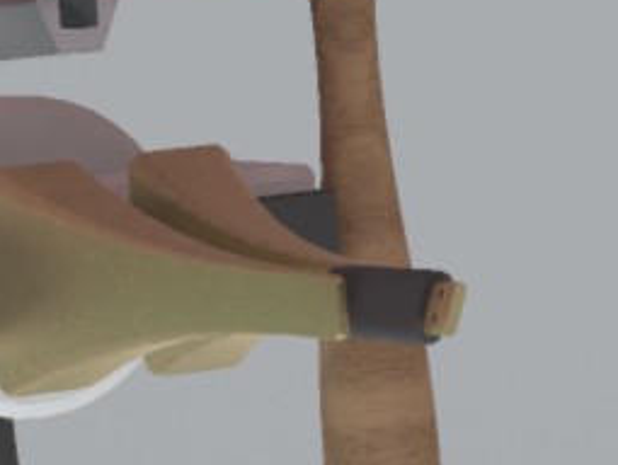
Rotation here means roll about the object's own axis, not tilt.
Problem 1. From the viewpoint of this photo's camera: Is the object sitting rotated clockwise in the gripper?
yes
